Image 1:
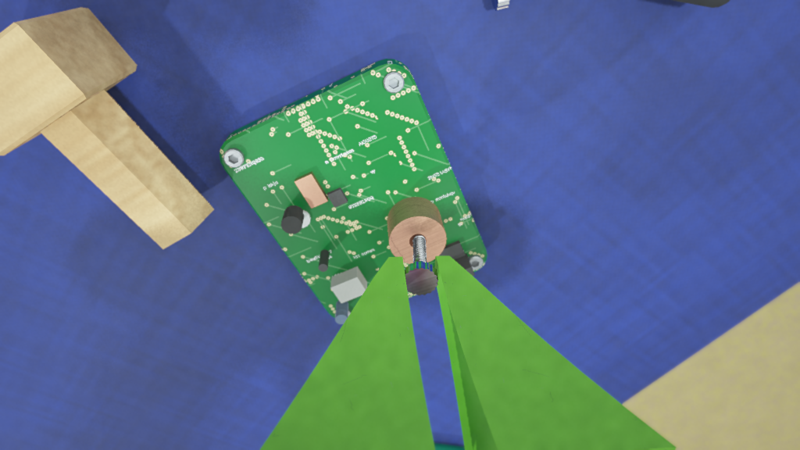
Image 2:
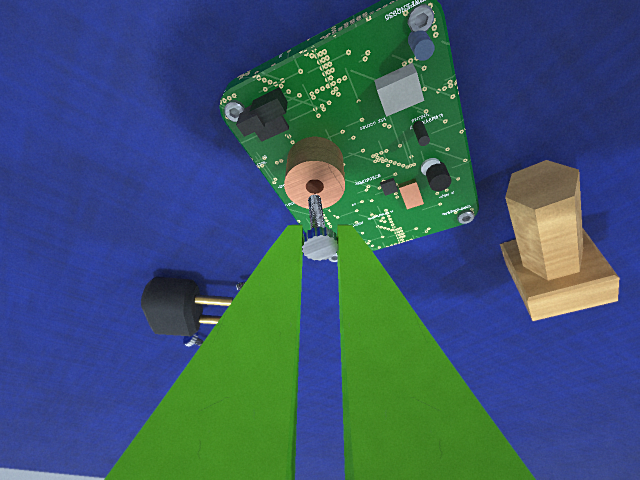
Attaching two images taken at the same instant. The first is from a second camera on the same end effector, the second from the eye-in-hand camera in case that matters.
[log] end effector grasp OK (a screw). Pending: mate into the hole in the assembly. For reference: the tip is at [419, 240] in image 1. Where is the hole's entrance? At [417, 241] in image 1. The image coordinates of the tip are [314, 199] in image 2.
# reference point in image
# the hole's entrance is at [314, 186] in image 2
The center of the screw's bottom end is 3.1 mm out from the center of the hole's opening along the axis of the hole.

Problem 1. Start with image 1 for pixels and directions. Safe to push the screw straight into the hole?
Not yet. Tilt the screw's rear end 5° to the right, pivoting on its tip. Move the screw 0.5 mm to the left and 2.2 mm further from the camera. Then guide it straight in.
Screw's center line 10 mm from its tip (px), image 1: [419, 260]
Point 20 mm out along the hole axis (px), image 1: [425, 280]
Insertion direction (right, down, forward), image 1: [-0.07, -0.52, 0.85]
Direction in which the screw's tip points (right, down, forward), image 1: [0.02, -0.53, 0.85]
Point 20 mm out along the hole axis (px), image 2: [313, 235]
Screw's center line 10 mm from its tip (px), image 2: [317, 222]
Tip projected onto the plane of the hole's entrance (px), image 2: [314, 192]
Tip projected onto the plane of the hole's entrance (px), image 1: [418, 235]

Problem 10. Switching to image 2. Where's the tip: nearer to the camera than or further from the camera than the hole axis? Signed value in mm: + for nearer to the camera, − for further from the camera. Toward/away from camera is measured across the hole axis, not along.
-2.2

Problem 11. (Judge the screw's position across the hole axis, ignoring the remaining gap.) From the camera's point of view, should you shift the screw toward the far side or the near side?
The near side
